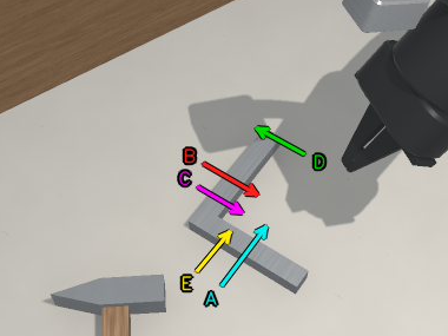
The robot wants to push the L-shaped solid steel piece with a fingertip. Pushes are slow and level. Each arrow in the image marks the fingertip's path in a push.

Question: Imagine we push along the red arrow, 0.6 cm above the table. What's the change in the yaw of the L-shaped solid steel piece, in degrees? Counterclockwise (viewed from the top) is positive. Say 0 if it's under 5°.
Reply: -24

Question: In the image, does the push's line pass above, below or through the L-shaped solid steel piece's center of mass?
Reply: Above it

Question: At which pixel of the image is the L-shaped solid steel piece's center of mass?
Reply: [244, 212]
